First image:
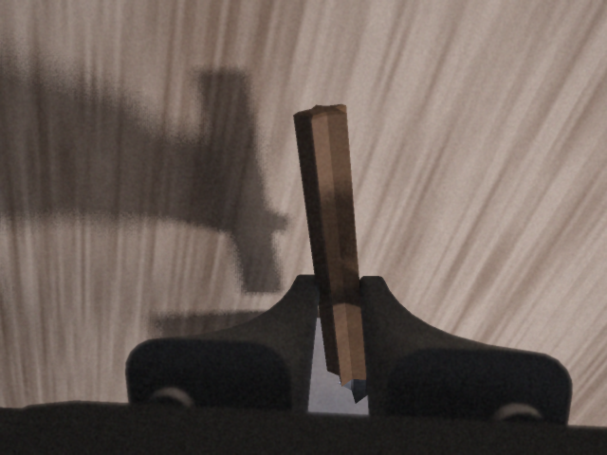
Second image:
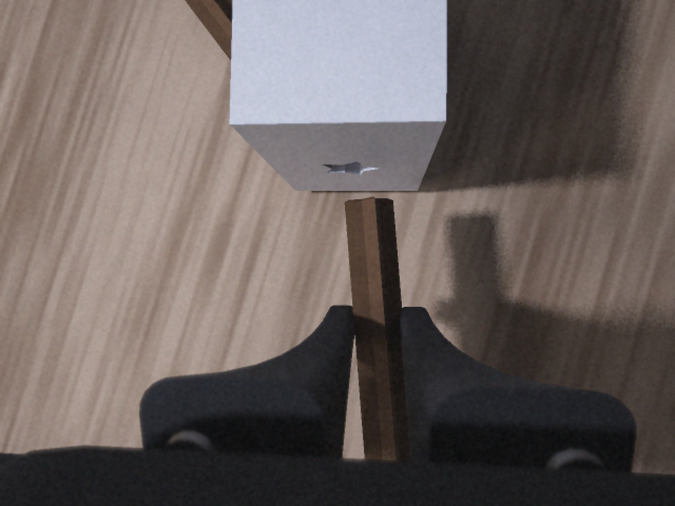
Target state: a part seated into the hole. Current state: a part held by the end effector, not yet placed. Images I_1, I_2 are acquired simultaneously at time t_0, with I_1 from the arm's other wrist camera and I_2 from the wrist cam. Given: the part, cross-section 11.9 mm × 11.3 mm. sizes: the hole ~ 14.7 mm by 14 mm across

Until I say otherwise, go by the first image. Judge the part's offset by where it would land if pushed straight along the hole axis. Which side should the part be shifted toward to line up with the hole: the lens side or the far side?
the far side
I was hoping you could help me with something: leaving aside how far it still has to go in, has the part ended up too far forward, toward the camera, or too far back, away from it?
forward
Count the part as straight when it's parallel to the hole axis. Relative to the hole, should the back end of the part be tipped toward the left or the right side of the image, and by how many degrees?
Toward the right side, 5 degrees
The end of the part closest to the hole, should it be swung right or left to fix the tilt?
It should be swung left.
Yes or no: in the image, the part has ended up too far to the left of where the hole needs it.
Yes
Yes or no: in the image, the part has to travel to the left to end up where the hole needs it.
No
